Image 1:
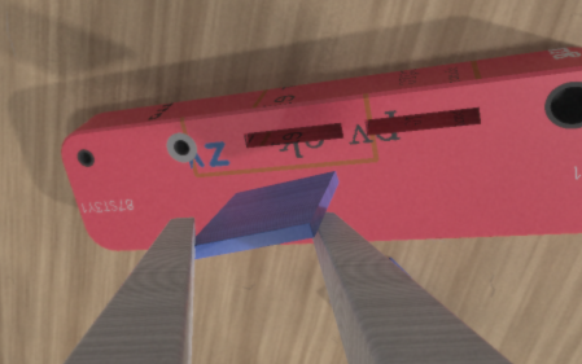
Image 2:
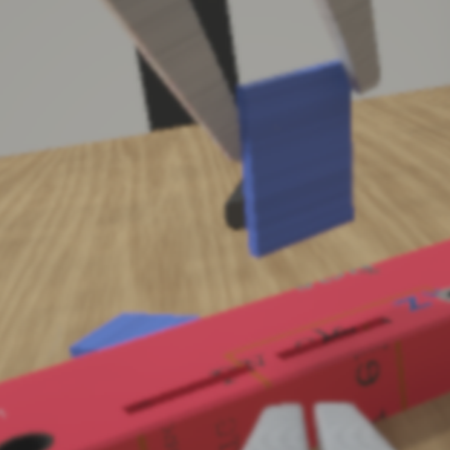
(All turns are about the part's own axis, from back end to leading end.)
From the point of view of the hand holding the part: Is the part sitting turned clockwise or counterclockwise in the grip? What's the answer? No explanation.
Counterclockwise
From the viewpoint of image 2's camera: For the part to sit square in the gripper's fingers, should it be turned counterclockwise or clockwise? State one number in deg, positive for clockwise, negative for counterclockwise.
16
